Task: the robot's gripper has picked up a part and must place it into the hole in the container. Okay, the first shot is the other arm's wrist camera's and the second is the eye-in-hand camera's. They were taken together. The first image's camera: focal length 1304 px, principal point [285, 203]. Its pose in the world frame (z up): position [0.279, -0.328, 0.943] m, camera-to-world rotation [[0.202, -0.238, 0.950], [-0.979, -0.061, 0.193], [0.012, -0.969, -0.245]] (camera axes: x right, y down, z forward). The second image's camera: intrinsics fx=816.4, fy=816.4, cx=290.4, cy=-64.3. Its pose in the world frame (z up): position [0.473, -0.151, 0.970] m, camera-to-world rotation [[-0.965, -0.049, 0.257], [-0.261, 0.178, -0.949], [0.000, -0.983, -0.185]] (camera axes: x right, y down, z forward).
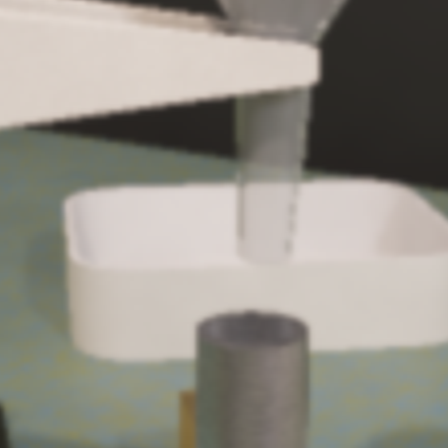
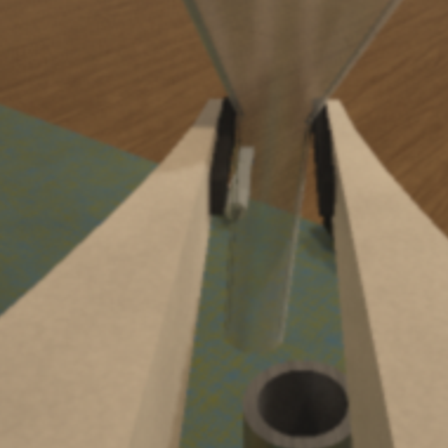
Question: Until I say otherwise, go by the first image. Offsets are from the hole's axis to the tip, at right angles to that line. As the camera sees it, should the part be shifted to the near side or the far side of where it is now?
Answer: the near side

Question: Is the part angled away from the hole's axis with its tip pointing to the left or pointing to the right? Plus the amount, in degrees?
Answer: 3 degrees left

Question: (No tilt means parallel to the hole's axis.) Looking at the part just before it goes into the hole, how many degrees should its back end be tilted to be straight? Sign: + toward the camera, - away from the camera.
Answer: -5°

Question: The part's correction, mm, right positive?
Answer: -2 mm

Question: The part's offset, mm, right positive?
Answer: 2 mm
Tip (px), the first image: [263, 254]
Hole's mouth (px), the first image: [252, 329]
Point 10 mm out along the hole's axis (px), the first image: [252, 278]
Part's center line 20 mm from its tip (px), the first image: [270, 155]
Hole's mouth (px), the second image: [302, 401]
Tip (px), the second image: [253, 334]
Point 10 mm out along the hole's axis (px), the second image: [303, 352]
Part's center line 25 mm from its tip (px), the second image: [265, 203]
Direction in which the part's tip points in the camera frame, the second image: [-0.10, 0.99, 0.14]
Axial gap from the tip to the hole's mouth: 12 mm
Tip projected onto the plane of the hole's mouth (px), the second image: [253, 391]
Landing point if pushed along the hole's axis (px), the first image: [263, 313]
